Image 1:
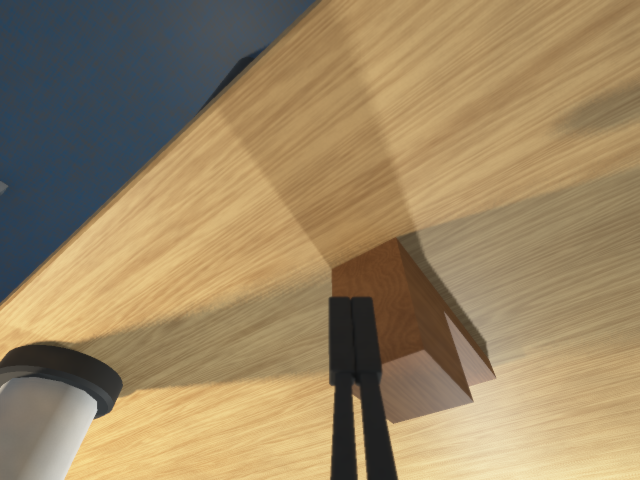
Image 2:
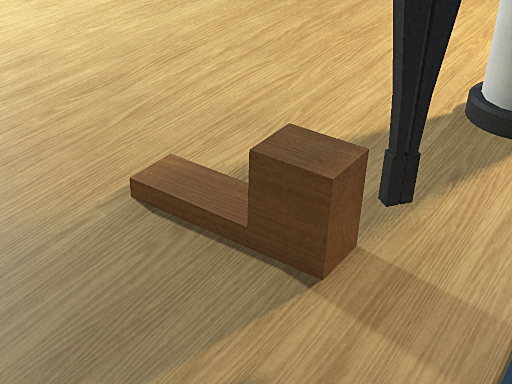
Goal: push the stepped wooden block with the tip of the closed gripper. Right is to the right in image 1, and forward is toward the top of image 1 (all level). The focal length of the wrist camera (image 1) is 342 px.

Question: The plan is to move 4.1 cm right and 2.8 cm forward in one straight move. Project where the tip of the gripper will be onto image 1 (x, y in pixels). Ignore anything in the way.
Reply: (481, 249)

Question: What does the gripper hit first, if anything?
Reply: Nothing

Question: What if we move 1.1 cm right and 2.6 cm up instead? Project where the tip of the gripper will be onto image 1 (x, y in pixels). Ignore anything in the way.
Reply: (387, 368)

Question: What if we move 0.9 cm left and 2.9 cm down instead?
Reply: (325, 253)

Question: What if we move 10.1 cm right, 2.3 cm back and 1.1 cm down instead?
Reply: (571, 320)

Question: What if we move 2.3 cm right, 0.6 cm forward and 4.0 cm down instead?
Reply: (396, 227)

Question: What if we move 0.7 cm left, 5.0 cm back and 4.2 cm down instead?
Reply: (328, 303)

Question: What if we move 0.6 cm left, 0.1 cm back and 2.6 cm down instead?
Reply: (332, 260)

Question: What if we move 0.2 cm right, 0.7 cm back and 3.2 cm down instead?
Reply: (350, 260)

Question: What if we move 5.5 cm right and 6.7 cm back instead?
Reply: (451, 390)
